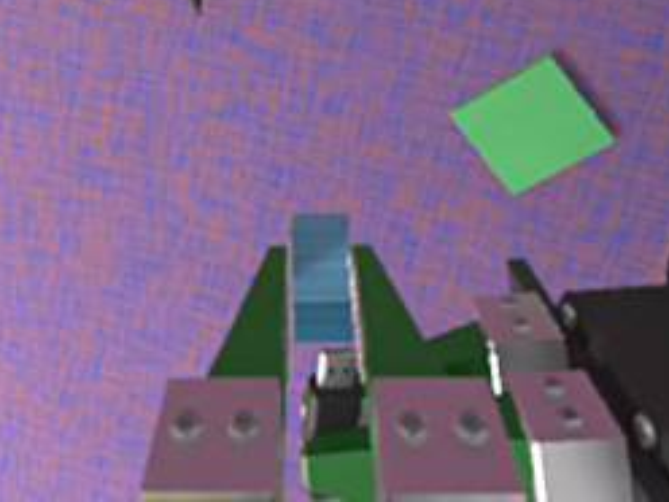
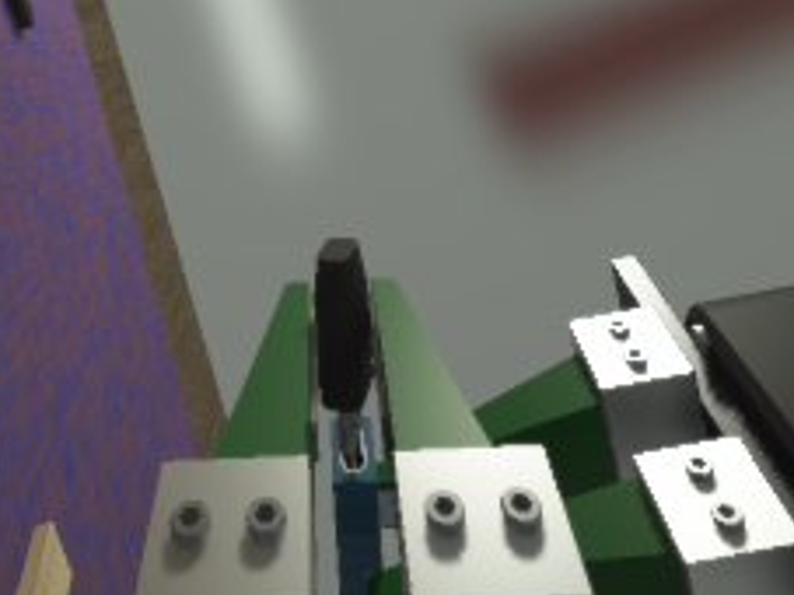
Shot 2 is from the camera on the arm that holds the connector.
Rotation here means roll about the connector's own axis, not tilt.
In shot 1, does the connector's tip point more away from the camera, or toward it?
Toward

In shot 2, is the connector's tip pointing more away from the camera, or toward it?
Away

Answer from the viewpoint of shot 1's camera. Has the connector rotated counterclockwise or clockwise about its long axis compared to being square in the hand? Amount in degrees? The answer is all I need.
Counterclockwise, 15 deg
